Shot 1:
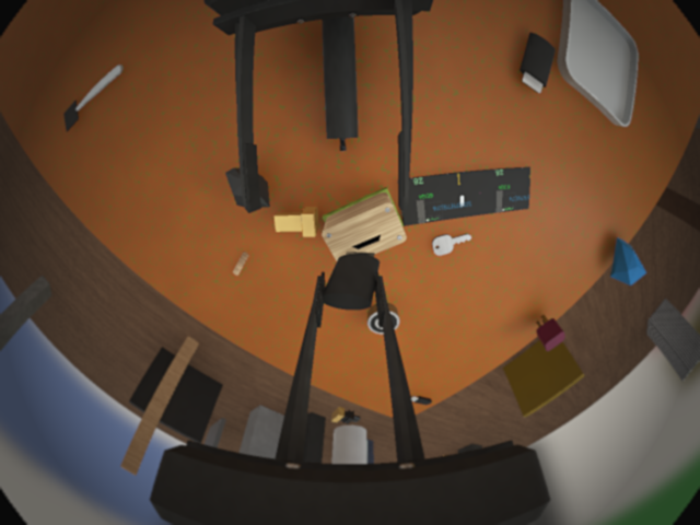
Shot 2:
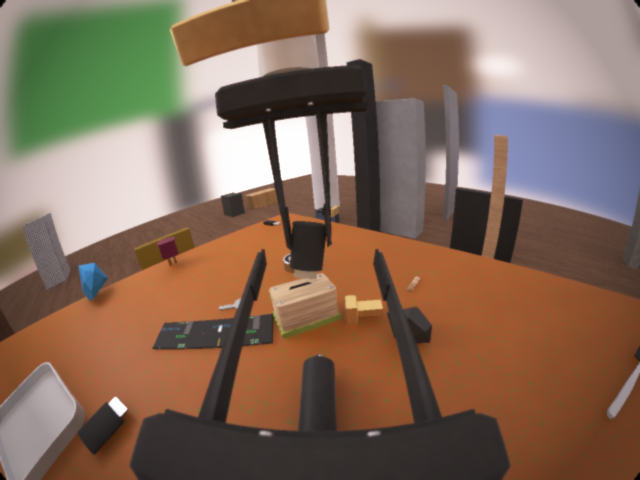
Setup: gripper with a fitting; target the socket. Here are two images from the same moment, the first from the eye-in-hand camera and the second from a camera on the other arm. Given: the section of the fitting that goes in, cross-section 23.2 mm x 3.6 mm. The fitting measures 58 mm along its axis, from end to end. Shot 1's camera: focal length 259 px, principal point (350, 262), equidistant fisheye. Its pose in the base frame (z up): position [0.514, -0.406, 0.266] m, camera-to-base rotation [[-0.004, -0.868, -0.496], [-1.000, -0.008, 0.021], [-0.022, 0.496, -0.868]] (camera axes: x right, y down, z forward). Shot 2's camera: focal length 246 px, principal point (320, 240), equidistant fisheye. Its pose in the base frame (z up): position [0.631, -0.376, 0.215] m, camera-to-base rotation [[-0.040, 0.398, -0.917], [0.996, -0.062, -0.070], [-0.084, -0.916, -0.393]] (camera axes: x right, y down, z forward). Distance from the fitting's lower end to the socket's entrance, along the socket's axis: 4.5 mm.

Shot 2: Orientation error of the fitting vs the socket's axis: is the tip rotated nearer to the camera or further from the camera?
Nearer
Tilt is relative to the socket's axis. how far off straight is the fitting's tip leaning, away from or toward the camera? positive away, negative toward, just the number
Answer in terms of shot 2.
-2°
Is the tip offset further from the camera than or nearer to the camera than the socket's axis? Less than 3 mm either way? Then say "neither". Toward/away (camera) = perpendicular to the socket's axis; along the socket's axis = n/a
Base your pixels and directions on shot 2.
Further
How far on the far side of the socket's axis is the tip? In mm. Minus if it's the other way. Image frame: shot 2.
7
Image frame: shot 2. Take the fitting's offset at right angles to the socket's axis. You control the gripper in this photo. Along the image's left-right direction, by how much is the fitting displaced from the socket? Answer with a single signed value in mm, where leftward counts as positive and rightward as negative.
-6 mm
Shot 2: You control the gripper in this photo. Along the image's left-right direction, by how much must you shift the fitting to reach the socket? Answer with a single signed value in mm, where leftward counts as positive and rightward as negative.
+6 mm
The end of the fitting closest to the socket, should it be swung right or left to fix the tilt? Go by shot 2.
It should be swung right.
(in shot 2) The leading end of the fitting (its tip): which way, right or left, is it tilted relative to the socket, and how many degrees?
Left, 11°
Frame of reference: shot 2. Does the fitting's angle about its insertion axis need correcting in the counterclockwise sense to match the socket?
Yes.
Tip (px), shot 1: (361, 253)
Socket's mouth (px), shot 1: (367, 242)
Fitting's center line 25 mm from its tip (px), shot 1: (355, 271)
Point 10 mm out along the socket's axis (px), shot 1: (367, 248)
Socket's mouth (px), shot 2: (300, 285)
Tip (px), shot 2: (305, 277)
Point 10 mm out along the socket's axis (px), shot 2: (298, 277)
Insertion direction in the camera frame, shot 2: [0.08, 0.92, 0.39]
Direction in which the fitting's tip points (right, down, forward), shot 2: [-0.10, 0.94, 0.33]
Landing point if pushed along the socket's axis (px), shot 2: (305, 281)
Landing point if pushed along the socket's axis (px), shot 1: (360, 251)
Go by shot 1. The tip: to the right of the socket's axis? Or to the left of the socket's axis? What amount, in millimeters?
6 mm left
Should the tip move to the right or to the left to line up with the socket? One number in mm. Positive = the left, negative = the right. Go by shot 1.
-6
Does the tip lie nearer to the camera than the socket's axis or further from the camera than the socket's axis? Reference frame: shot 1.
Further
